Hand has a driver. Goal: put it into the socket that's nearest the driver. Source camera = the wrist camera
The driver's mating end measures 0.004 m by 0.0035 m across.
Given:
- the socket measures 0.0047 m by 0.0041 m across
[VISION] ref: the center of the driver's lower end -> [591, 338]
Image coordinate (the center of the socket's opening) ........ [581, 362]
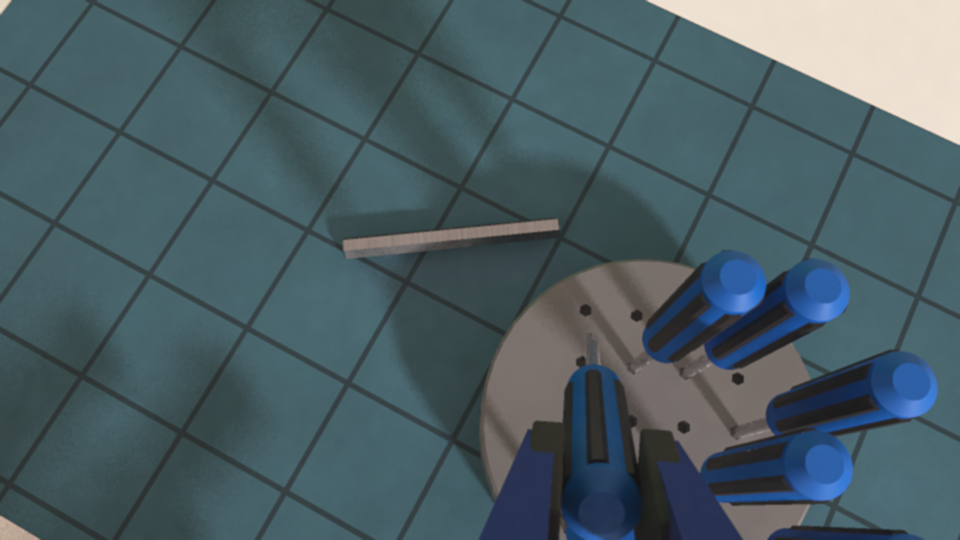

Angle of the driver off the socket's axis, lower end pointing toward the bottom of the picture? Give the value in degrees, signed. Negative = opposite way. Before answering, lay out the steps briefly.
Lower end at [591, 338]
50 mm back along its center line: [594, 387]
If it were straight, that would be at [619, 298]
The difference has a component of 84.2 px toward the bottom of the picture
At about 3.95 px/mm, that's 84.2 / 3.95 = 21.3 mm
Its tail end leans asin(21.3 / 50) = 25° that way, so its lower end points toward the top of the picture
Final answer: -25
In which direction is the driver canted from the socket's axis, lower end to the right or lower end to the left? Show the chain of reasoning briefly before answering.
Lower end at [591, 338]
50 mm back along its center line: [594, 387]
If it were straight, that would be at [619, 298]
The difference has a component of 25.4 px to the left
At about 4.0 px/mm, that's 25.4 / 4.0 = 6.4 mm
Its tail end leans asin(6.4 / 50) = 7° that way, so its lower end points to the right
Final answer: right
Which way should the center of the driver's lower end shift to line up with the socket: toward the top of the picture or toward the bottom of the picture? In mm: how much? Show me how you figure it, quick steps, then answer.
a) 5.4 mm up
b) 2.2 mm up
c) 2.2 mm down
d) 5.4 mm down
Lower end at [591, 338], socket at [581, 362]
Gap along the axis ≈ 30.5 mm
Pushed straight in, it lands at [578, 355]
Its miss has a component of 6.3 px toward the top of the picture
Scale that way ≈ 2.9 px/mm
Offset = 6.3 / 2.9 = 2.2 mm
Final answer: c
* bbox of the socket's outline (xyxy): [575, 355, 588, 368]
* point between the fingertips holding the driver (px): [599, 476]
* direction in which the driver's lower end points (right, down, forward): [0.11, -0.16, 0.98]
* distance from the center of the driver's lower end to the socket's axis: 2.4 mm
